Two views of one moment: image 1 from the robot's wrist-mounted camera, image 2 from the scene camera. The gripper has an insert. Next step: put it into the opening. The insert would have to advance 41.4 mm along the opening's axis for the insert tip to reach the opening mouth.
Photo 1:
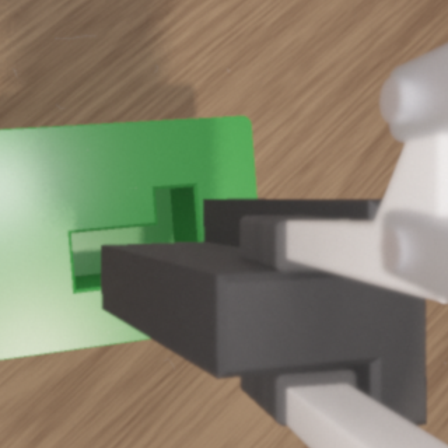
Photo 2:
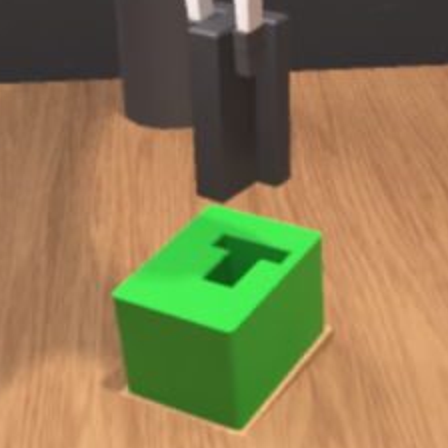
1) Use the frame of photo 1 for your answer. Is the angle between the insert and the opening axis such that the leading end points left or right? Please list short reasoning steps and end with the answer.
Leading end at [173, 273]
50 mm back along its center line: [256, 297]
If it were straight, that would be at [234, 302]
The difference has a component of 22.2 px right
At about 5.03 px/mm, that's 22.2 / 5.03 = 4.4 mm
Its tail end leans asin(4.4 / 50) = 5° that way, so its leading end points left
=> left
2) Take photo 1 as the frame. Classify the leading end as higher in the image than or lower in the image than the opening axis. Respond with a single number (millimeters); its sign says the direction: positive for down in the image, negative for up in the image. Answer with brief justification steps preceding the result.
Leading end at [173, 273], opening at [138, 255]
Gap along the axis ≈ 41.4 mm
Pushed straight in, it lands at [141, 258]
Its miss has a component of 3.2 px down in the image
Scale that way ≈ 3.3 px/mm
Offset = 3.2 / 3.3 = 1.0 mm
=> 1.0
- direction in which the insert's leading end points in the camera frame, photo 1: [-0.36, 0.02, 0.93]
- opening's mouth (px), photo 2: [237, 261]
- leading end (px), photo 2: [234, 186]
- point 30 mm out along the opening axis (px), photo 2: [233, 208]
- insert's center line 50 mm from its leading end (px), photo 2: [230, 82]
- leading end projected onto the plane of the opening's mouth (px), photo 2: [240, 260]
